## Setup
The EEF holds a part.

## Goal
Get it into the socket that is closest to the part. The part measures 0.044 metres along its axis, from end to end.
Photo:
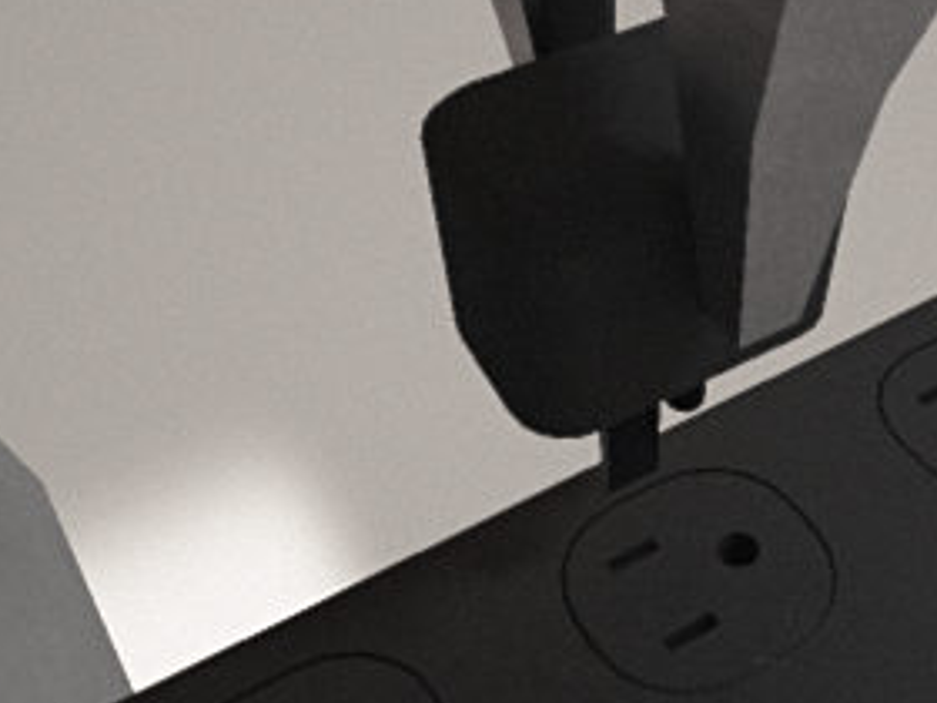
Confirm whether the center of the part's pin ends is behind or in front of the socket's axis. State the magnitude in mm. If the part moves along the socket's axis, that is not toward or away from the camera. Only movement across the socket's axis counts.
Behind, 9.6 mm
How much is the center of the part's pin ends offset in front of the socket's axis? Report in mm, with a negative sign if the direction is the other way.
-9.6
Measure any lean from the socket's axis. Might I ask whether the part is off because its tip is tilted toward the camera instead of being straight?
No
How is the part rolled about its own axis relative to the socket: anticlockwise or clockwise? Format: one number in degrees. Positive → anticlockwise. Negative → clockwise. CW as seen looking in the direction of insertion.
-0.9
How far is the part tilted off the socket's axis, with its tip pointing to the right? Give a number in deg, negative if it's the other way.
-3.1
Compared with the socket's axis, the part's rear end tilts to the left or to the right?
Right
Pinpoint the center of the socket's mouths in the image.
(697,572)
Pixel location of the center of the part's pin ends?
(640,419)
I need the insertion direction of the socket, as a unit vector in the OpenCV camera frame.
[0.03, 0.67, 0.74]
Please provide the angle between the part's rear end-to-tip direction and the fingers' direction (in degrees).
6.6°
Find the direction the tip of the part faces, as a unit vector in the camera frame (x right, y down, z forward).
[-0.03, 0.60, 0.80]
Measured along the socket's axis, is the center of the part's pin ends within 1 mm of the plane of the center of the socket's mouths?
No
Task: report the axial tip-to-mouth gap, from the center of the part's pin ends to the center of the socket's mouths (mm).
16.7 mm
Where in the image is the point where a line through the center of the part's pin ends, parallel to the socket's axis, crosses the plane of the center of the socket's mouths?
(646,509)
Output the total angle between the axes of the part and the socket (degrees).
6.6°
